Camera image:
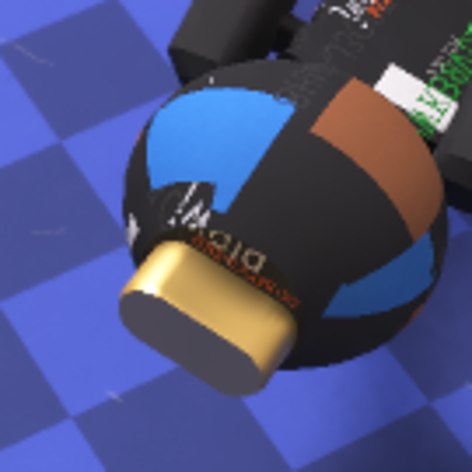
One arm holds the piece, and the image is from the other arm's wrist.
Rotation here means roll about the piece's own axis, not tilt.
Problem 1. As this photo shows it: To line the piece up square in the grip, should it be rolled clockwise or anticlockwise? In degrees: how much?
anticlockwise, 14°

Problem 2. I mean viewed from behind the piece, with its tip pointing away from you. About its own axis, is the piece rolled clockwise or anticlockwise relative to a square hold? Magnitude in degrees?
anticlockwise, 14°

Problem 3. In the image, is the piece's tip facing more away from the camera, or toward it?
toward

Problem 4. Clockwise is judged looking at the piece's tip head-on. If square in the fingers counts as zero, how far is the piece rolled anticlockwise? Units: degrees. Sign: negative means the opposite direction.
-14
